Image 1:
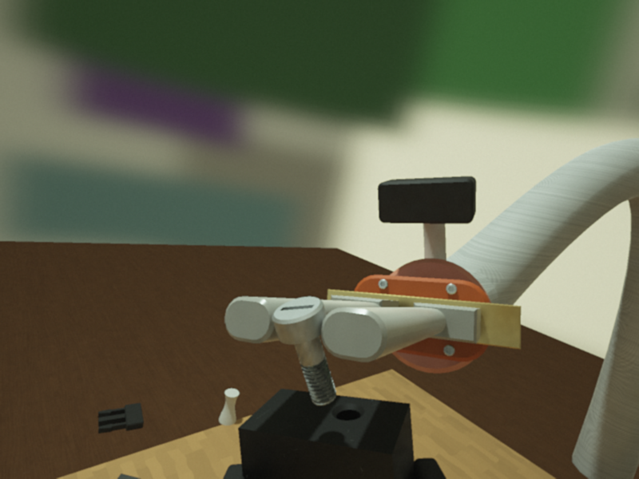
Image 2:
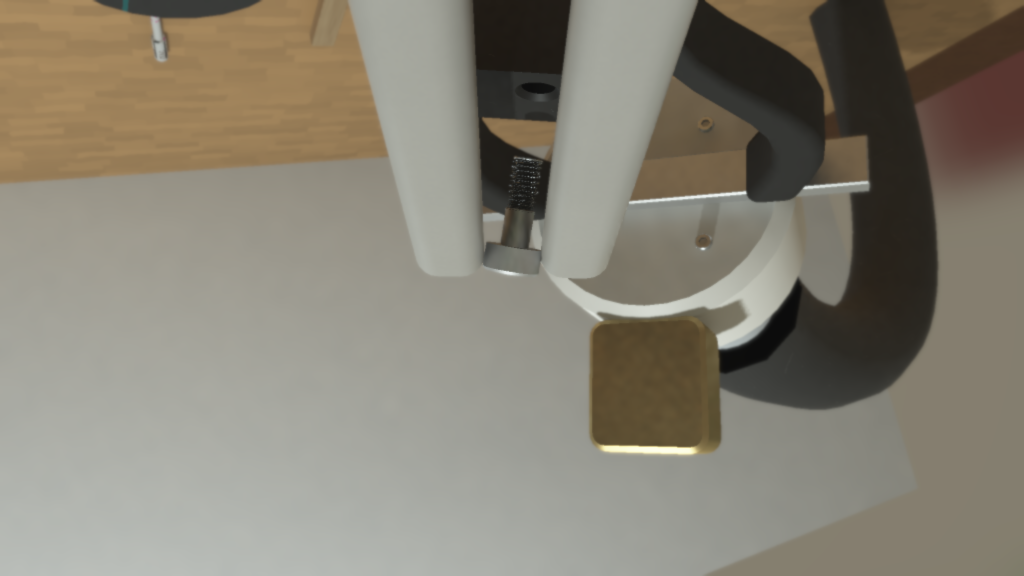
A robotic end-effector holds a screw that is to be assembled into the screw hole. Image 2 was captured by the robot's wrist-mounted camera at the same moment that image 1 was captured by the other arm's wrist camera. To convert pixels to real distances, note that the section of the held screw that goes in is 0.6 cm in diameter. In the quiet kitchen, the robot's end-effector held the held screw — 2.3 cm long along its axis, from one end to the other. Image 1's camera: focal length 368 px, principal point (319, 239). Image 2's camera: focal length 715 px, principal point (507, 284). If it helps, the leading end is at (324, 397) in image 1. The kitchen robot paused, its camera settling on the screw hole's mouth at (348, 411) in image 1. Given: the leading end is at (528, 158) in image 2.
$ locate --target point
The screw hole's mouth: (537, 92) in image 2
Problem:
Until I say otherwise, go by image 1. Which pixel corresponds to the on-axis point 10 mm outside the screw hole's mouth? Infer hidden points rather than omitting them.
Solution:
(345, 373)
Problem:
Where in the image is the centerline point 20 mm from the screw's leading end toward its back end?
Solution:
(300, 319)
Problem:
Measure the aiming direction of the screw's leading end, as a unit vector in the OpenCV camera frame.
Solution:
[0.26, 0.94, 0.23]
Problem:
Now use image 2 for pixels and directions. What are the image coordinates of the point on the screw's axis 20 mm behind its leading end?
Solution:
(512, 258)
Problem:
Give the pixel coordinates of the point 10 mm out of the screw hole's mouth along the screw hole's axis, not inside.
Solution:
(533, 144)
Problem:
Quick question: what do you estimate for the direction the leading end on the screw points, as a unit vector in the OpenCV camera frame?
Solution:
[0.16, -0.98, -0.11]
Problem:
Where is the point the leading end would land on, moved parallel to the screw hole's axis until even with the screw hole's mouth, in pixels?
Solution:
(532, 115)
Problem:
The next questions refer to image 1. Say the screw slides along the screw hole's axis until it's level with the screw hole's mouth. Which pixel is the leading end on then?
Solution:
(327, 435)
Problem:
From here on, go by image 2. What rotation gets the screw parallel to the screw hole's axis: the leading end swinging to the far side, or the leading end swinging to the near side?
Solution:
Far side
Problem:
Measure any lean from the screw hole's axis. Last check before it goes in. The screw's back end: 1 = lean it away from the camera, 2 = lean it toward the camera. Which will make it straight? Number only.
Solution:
2
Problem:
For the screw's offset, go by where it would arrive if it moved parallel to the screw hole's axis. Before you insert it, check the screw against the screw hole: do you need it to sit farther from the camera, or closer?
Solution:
Closer
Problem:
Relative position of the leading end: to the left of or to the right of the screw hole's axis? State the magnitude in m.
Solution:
Left, 0.0007 m
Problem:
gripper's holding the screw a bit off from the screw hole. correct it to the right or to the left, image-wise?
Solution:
to the right
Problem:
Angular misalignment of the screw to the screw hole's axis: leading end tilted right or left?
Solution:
Right
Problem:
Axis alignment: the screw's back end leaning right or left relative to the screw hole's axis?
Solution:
Left
